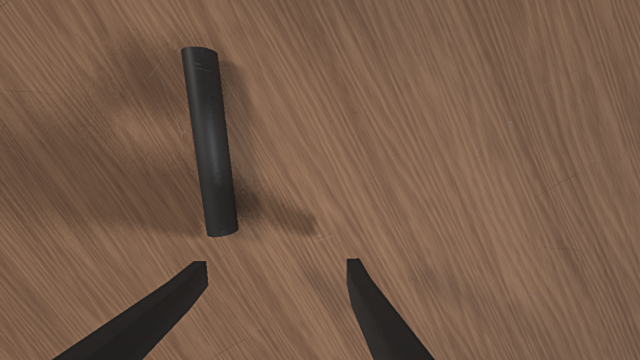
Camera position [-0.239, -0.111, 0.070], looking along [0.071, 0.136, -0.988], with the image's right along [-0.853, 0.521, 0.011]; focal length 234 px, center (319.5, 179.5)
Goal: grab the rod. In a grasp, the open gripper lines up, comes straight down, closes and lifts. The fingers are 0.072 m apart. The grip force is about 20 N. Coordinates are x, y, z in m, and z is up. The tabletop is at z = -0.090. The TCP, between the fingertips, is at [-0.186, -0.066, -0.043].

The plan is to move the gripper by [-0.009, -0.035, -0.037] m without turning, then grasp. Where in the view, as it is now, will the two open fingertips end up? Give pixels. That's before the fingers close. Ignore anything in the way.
[212, 193] and [323, 191]

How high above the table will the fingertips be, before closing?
0.011 m

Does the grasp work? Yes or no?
No

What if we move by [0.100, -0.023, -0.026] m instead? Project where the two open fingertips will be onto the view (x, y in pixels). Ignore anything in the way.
[79, 298] and [191, 296]

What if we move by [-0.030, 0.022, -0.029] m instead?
[286, 252] and [397, 251]

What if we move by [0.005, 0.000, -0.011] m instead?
[209, 267] and [336, 264]
